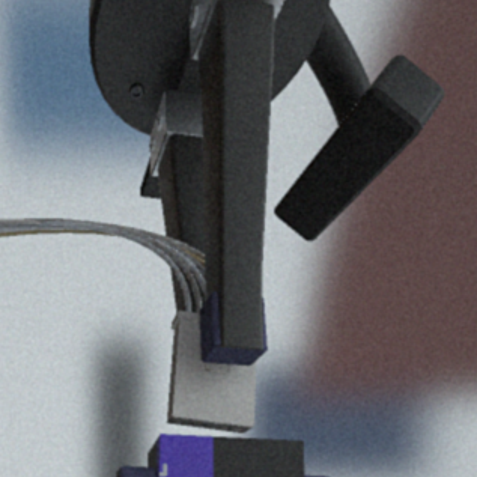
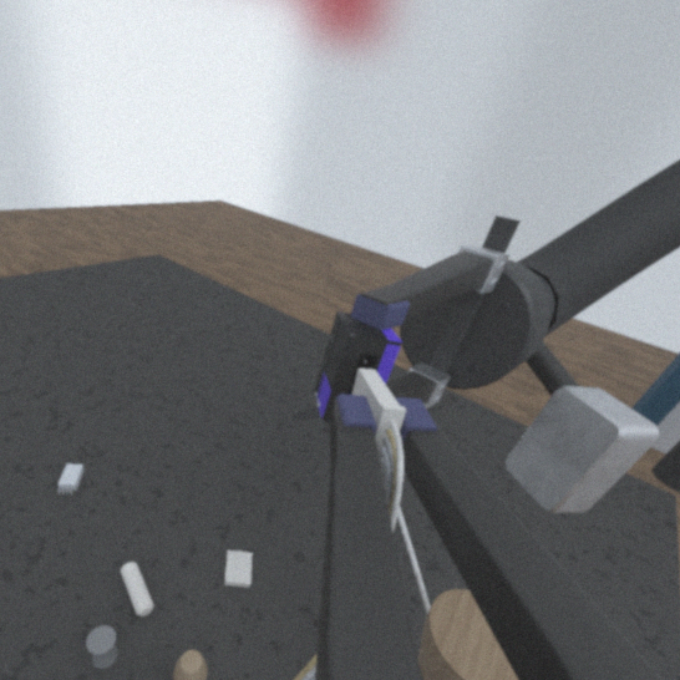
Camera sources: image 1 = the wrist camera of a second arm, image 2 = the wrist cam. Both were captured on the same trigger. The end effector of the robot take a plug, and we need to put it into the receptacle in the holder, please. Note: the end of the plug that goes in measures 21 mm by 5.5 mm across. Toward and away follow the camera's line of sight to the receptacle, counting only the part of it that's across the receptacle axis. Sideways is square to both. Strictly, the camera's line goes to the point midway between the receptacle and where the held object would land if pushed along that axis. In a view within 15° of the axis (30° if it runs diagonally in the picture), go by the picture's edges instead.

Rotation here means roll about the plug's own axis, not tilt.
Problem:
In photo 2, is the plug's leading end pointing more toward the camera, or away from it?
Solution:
Away
